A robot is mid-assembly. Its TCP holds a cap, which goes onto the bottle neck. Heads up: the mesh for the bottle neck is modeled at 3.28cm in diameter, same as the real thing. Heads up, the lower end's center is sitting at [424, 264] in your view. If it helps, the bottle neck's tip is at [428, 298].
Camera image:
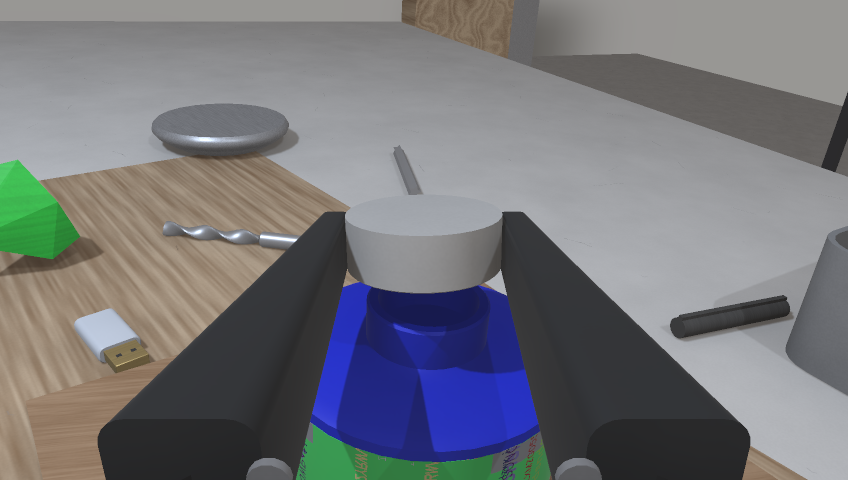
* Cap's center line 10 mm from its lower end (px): [423, 227]
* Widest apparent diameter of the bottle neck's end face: 119 px
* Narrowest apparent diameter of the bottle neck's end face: 62 px
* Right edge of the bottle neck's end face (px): [488, 302]
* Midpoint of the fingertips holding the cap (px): [423, 233]
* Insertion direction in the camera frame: [-0.06, 0.90, 0.44]
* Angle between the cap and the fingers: 94°
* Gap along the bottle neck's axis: 11 mm
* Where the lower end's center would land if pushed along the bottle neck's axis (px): [421, 301]
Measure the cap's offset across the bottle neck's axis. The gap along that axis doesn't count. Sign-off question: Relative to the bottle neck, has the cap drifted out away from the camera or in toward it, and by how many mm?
In toward the camera, 2 mm
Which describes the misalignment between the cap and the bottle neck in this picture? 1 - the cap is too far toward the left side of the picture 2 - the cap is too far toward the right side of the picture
1
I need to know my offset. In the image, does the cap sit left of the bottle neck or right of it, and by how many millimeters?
Left of it, 2 mm
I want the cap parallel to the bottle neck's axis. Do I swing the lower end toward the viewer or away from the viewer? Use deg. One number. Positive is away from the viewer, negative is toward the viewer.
8
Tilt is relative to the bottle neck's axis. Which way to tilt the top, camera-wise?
Toward the camera.
